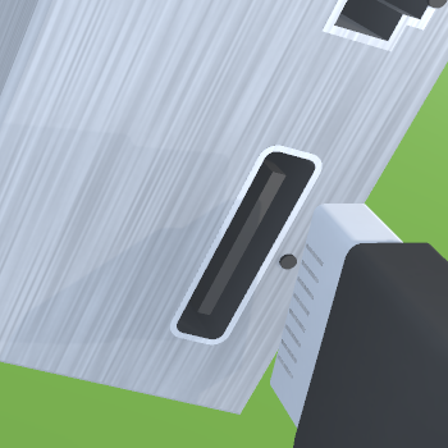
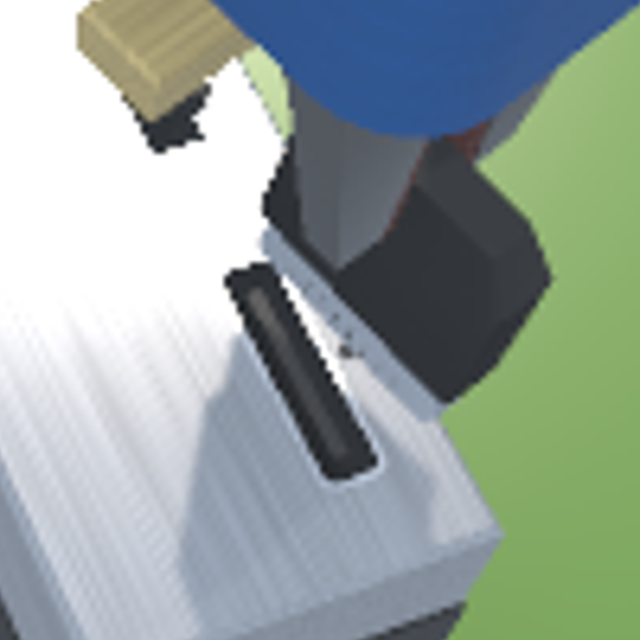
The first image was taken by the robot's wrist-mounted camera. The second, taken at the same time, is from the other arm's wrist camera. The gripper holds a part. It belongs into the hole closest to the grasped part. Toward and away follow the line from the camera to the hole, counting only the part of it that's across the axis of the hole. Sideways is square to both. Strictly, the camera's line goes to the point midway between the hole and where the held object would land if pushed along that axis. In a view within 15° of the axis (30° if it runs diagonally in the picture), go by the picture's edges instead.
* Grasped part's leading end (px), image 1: (315, 298)
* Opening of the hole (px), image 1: (243, 249)
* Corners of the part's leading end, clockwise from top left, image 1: (314, 202), (368, 201), (316, 385), (267, 386)
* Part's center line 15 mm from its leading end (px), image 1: (391, 397)
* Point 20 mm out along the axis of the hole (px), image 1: (331, 362)
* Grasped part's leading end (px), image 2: (357, 321)
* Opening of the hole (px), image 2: (298, 369)
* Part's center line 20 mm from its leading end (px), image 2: (401, 237)
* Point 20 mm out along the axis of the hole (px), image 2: (335, 283)
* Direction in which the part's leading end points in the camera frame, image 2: [-0.07, 0.52, 0.85]
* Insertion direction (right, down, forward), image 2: [-0.06, 0.55, 0.83]
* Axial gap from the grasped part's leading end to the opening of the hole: 8 mm
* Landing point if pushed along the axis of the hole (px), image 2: (341, 353)
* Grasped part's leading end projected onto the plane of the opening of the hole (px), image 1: (282, 259)

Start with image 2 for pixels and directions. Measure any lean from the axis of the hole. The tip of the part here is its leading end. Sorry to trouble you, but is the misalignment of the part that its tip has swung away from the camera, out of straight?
Yes

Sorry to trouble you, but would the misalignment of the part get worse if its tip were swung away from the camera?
Yes

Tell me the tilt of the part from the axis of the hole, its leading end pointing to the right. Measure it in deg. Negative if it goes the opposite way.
-2

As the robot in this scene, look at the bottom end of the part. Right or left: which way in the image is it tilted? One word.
left

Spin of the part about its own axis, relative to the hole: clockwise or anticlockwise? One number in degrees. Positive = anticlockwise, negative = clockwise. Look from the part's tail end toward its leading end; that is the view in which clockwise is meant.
17

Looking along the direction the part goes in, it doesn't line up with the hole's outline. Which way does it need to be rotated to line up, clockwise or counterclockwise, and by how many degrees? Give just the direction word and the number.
clockwise 17

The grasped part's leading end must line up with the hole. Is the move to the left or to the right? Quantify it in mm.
4 mm left

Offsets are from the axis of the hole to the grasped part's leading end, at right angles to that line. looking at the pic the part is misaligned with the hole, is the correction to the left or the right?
to the left

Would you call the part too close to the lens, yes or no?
No

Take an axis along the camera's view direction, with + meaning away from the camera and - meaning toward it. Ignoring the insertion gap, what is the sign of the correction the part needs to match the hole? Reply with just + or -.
-
